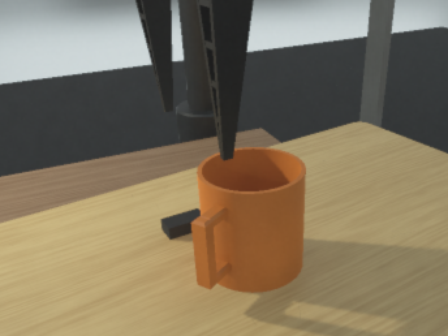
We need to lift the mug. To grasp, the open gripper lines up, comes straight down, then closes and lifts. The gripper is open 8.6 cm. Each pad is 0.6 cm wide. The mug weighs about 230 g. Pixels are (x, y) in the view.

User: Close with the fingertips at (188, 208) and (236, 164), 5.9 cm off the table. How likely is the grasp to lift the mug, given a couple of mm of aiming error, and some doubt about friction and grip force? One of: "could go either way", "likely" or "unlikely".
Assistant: unlikely
